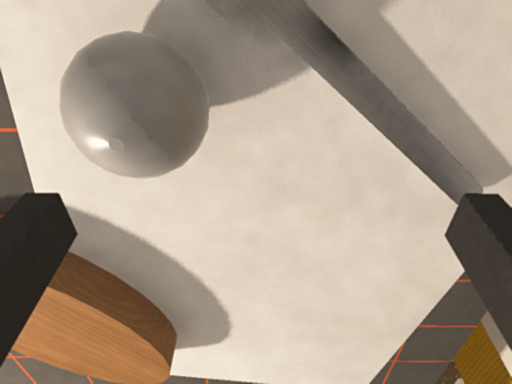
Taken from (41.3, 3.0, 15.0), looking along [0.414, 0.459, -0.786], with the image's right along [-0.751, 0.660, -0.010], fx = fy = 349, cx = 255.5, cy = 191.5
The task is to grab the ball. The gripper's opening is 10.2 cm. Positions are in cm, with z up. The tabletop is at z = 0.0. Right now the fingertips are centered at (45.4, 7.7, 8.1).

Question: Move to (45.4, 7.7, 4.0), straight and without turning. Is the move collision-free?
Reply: No.

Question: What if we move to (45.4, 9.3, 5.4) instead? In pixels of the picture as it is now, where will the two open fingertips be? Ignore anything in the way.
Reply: (145, 189) and (438, 189)

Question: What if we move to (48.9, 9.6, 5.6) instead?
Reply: (93, 243) and (356, 244)
